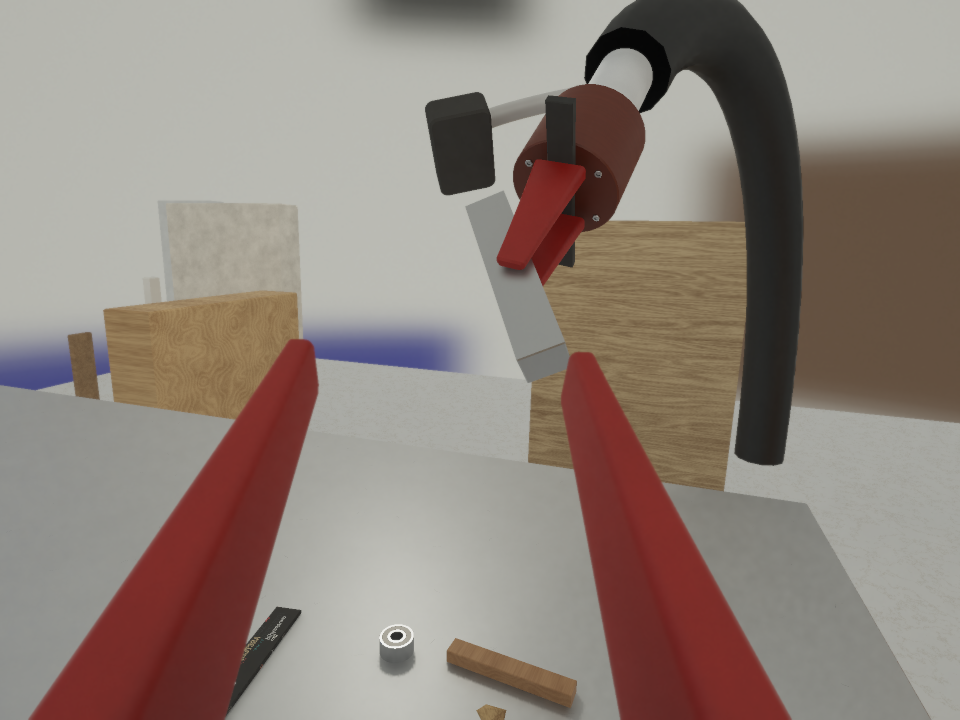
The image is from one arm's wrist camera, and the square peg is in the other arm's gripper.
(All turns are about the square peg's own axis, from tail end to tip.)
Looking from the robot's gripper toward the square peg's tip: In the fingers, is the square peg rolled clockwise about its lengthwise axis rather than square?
yes
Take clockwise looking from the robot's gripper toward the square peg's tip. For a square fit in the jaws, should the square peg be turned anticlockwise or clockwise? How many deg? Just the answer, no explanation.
10 degrees anticlockwise
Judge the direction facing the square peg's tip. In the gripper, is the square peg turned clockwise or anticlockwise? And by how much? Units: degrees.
10 degrees anticlockwise
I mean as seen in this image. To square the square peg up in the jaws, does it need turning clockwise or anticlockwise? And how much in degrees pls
10 degrees clockwise
